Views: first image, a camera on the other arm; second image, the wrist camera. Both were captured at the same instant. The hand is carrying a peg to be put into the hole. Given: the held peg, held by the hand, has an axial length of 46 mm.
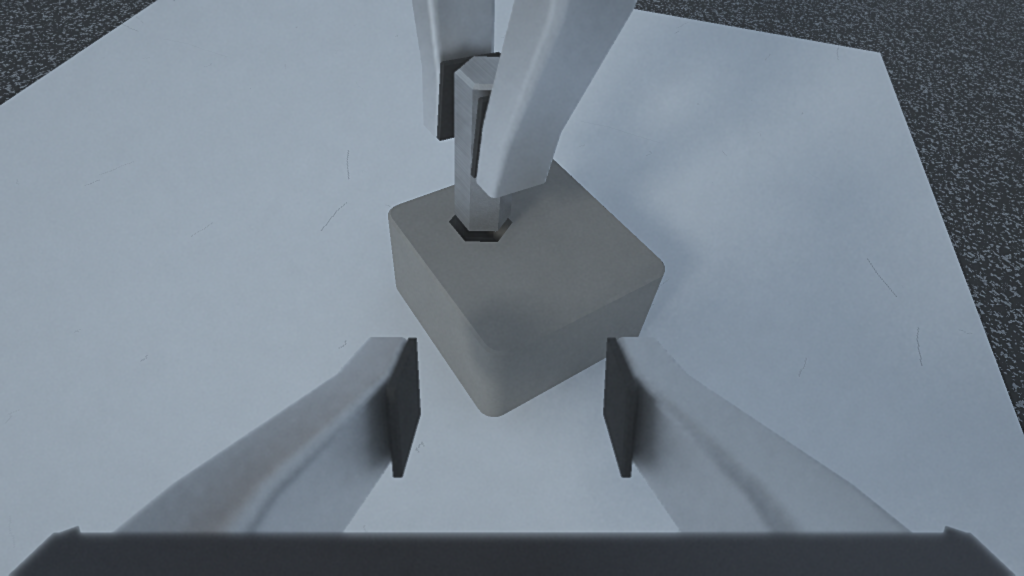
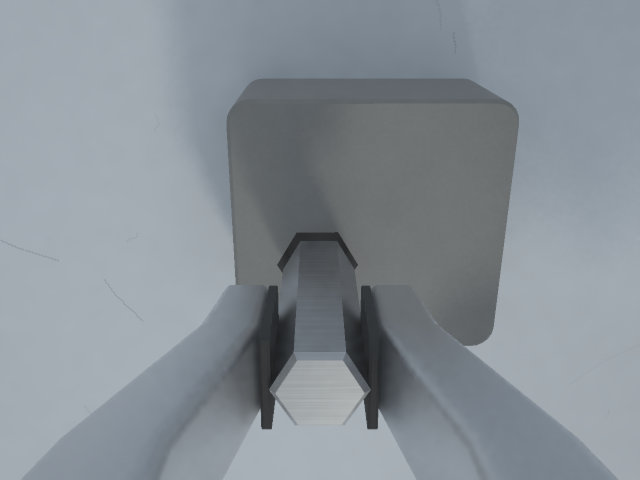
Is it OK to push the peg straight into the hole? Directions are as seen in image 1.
Yes. It's lined up and straight, so slide it straight in.
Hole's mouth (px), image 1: (480, 222)
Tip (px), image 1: (482, 216)
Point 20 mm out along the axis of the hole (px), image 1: (483, 168)
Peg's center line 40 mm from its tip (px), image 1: (488, 94)
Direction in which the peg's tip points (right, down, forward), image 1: [-0.07, 0.65, 0.76]
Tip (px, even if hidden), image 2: (318, 267)
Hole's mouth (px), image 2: (317, 264)
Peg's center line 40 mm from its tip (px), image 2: (319, 369)
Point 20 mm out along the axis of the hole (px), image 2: (317, 306)
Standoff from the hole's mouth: 2.3 mm
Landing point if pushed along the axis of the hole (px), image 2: (318, 263)
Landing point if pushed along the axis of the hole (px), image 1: (482, 222)
